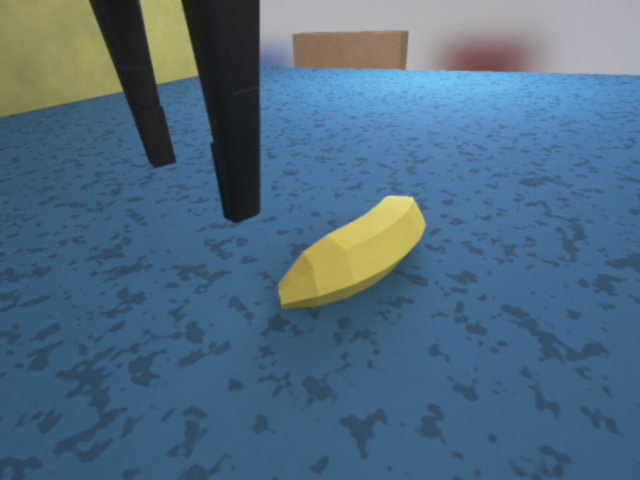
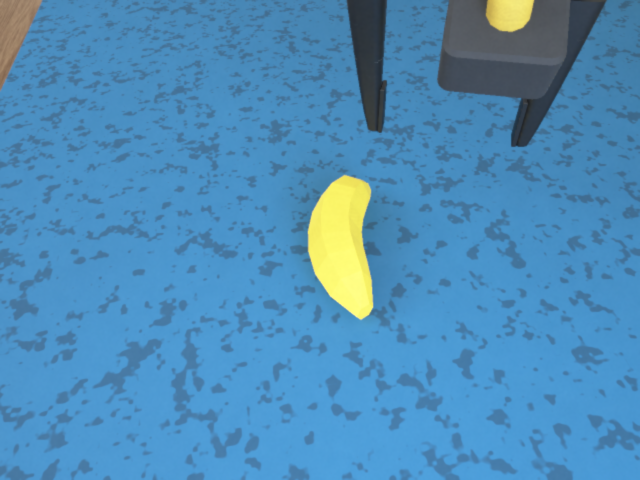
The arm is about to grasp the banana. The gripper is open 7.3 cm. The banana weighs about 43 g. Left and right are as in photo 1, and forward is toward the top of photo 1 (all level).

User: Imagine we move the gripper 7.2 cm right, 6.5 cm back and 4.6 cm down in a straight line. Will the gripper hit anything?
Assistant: Yes.
